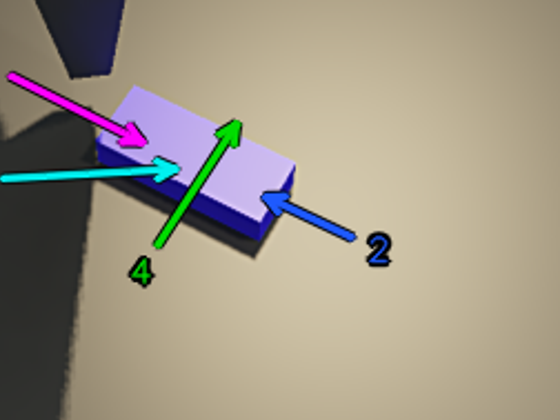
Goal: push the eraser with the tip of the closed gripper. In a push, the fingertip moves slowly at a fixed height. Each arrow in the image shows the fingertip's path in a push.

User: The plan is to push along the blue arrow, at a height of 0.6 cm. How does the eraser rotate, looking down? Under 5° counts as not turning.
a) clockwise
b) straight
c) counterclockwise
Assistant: b
